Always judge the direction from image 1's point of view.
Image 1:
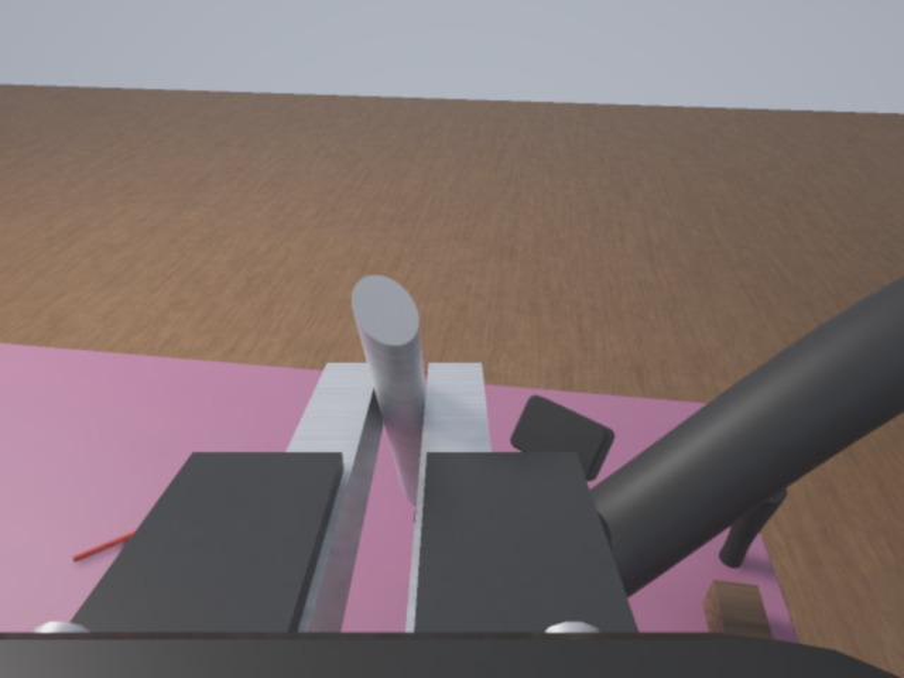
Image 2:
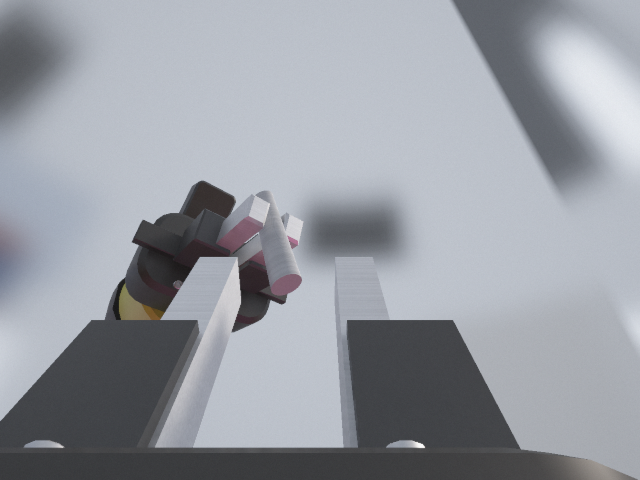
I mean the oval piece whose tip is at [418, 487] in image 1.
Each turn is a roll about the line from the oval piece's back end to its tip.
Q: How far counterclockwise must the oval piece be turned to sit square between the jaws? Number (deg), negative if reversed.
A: -31.2
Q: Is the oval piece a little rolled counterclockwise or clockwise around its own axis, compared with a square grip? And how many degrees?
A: counterclockwise, 31.2°
